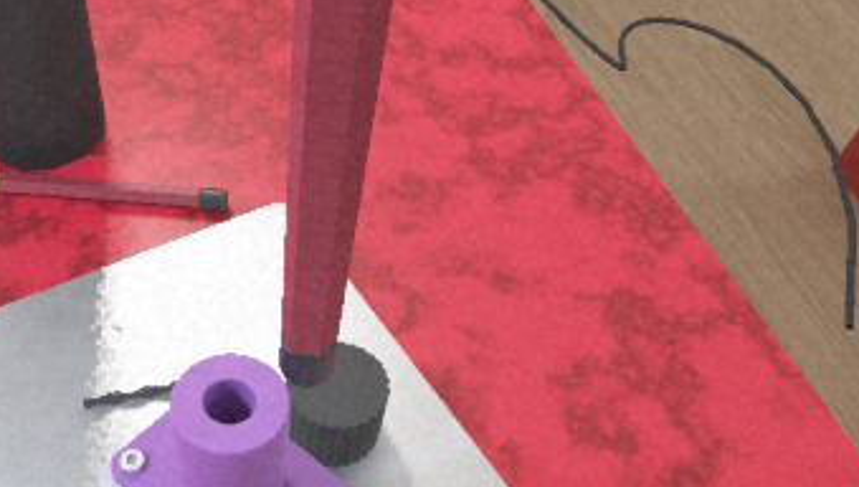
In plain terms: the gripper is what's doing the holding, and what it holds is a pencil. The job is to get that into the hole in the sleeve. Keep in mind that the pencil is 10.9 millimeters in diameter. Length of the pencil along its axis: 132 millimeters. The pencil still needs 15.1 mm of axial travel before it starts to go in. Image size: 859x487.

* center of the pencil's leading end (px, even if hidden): (306, 365)
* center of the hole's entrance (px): (229, 400)
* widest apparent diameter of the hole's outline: 53 px
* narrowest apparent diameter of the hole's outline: 45 px
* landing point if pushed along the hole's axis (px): (301, 405)
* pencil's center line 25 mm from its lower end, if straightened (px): (314, 283)
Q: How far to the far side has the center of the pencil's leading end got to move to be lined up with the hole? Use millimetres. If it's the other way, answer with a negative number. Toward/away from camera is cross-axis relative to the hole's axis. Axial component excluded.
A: +0.5
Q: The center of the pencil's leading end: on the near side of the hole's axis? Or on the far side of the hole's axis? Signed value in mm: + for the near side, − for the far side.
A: +0.5
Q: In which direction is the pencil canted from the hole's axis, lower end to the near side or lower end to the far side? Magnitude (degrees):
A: far side, 7 degrees
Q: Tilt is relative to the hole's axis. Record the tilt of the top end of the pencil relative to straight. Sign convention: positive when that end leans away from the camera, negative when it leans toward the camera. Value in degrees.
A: -7°
